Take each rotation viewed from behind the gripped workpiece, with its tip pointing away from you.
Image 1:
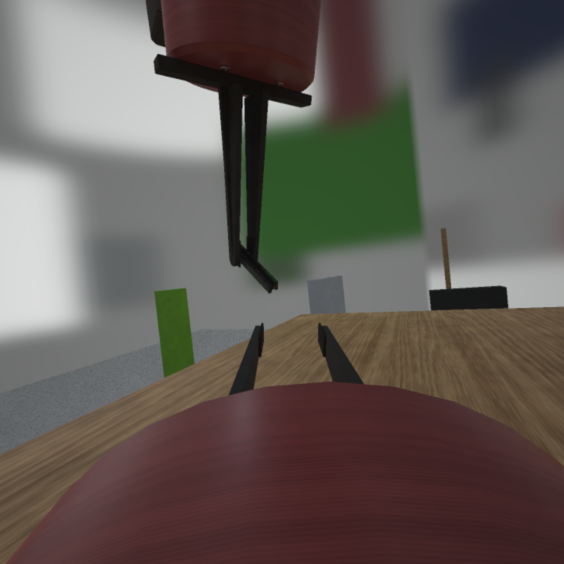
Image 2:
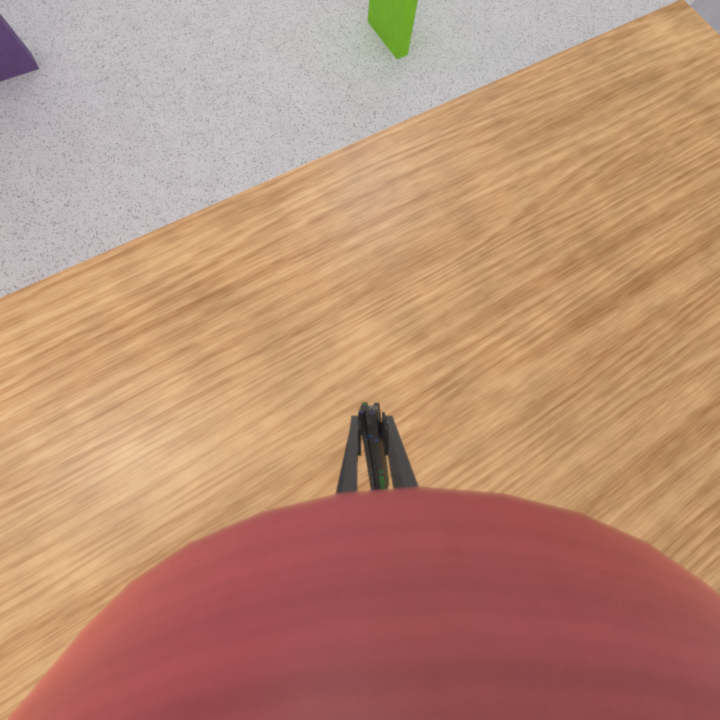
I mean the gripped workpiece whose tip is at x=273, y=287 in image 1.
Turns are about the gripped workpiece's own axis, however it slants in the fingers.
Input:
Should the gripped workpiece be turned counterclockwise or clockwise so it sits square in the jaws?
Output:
Counterclockwise

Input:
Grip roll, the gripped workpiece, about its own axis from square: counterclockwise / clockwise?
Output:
Clockwise
